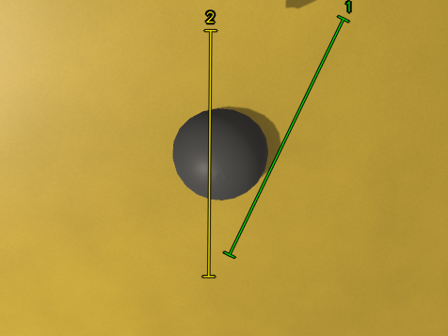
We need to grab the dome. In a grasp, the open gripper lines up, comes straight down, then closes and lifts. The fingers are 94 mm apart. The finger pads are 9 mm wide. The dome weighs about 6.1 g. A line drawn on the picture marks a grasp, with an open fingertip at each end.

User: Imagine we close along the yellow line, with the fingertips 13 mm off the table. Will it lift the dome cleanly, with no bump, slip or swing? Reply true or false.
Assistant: false
